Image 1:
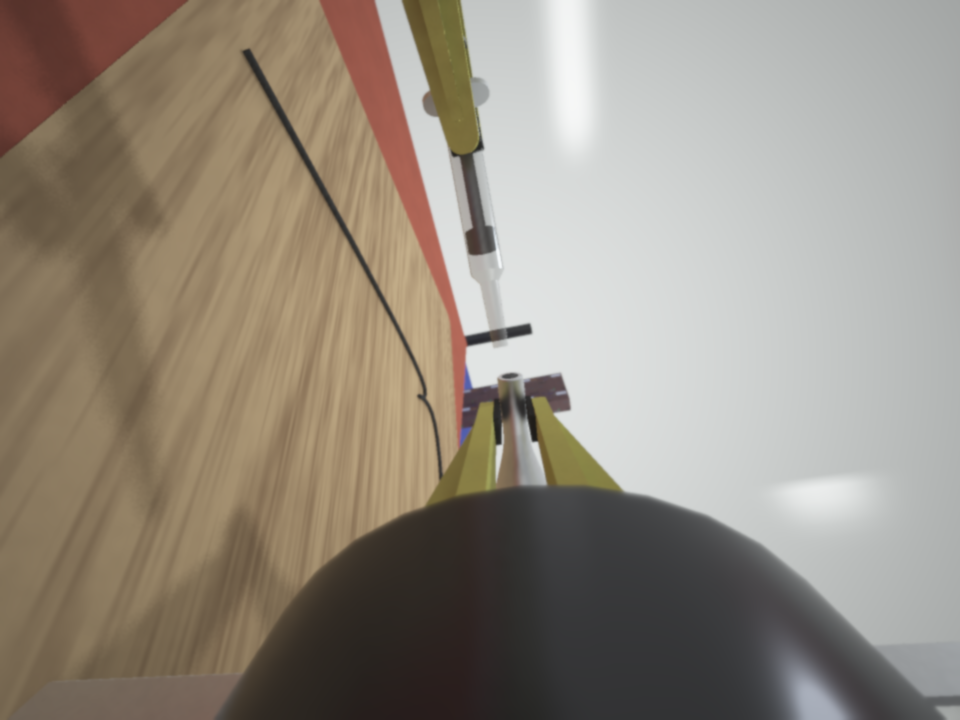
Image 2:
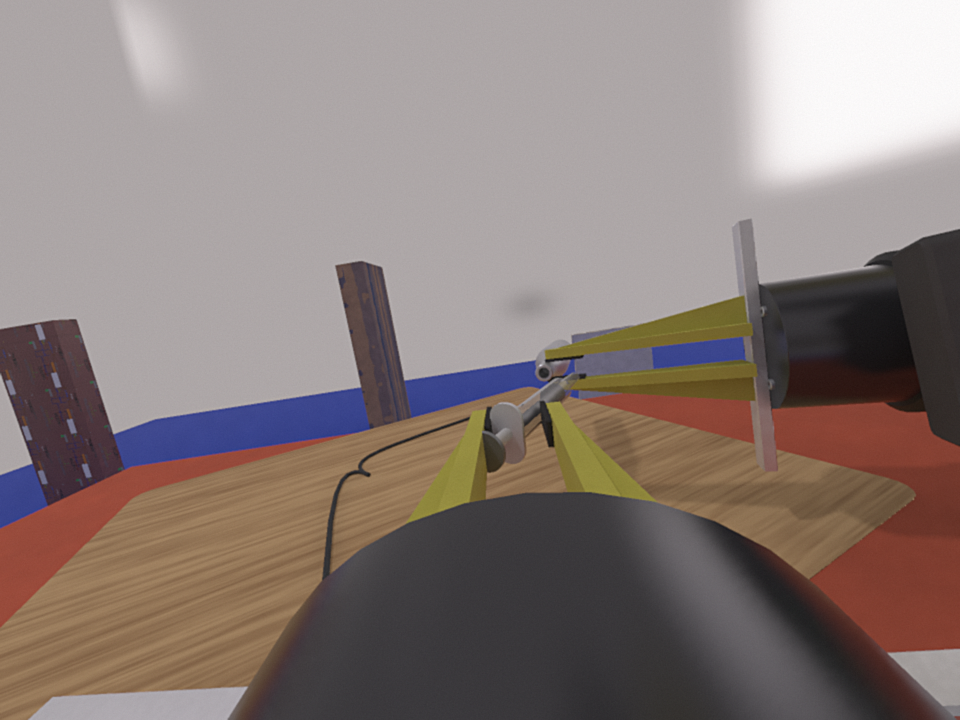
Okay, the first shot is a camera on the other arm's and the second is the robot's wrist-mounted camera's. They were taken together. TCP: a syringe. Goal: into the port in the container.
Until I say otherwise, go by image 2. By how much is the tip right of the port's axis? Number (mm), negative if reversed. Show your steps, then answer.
Tip at (574, 376), port at (543, 372)
Gap along the axis ≈ 15.4 mm
Pushed straight in, it lands at (575, 372)
Its miss has a component of 31.6 px right
Scale that way ≈ 1.88 px/mm
Offset = 31.6 / 1.88 = 16.8 mm
Answer: 16.8

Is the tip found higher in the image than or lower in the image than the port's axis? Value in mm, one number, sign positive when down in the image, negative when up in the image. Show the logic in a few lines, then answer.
Tip at (574, 376), port at (543, 372)
Gap along the axis ≈ 15.4 mm
Pushed straight in, it lands at (575, 372)
Its miss has a component of 1.5 px up in the image
Scale that way ≈ 1.83 px/mm
Offset = 1.5 / 1.83 = 0.8 mm
Answer: -0.8

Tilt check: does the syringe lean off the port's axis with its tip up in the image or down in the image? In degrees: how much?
up, 6°

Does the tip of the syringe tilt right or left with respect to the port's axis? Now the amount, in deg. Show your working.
Tip at (574, 376)
50 mm back along its center line: (538, 407)
If it were straight, that would be at (570, 396)
The difference has a component of 32.9 px left
At about 2.67 px/mm, that's 32.9 / 2.67 = 12.3 mm
Its back end leans asin(12.3 / 50) = 14° that way, so its tip points right
Answer: right, 14°

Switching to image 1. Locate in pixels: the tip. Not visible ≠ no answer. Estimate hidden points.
(500, 347)

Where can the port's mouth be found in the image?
(509, 376)

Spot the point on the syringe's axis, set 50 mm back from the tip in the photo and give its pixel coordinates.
(471, 186)

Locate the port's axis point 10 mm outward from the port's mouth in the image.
(507, 349)

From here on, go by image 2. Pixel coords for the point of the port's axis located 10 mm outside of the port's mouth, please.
(541, 375)

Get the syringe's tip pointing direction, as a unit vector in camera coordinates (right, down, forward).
[0.49, -0.20, 0.85]

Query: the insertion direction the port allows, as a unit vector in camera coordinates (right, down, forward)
[0.27, -0.10, 0.96]

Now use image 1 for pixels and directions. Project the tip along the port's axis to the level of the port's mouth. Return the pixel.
(506, 393)

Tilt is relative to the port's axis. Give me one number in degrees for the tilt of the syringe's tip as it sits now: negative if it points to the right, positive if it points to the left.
-4°

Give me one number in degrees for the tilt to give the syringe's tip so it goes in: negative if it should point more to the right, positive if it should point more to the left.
+4°
